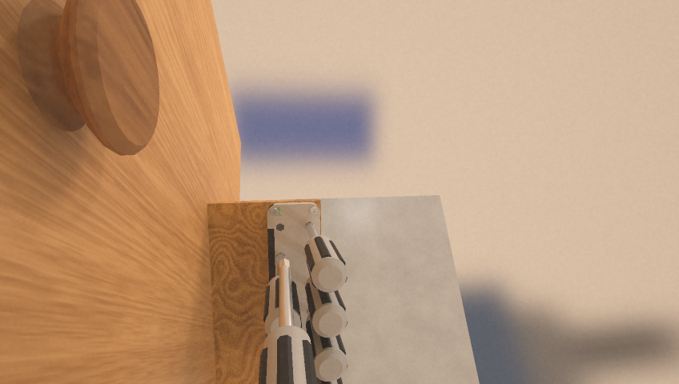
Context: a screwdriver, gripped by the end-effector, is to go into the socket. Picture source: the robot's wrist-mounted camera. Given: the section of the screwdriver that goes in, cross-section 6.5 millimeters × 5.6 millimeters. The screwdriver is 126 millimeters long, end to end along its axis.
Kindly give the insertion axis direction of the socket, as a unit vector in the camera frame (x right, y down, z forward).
[-0.17, -0.12, 0.98]

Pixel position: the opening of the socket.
(280, 227)

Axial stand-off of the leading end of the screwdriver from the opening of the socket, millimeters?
Unclear from nearly end-on: probably 55 to 85 mm. A look from the side would settle it.

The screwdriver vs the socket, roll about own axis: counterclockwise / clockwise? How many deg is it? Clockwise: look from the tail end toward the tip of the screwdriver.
Unclear from this view: somewhere between 8° clockwise and 22° counterclockwise. I'd look again from closer, or from another side.

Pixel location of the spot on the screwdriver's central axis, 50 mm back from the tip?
(286, 310)

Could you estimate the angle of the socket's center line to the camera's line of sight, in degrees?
13°

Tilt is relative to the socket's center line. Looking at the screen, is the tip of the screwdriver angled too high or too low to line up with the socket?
Too high

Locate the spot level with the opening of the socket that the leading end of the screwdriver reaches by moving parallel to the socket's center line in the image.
(282, 231)

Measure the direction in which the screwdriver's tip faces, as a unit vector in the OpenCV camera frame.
[-0.16, -0.24, 0.96]

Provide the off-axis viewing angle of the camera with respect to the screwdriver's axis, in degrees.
25°

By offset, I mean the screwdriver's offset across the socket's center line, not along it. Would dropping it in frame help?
No

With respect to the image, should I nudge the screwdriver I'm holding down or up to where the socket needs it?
up

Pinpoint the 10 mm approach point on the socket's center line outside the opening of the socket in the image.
(280, 230)
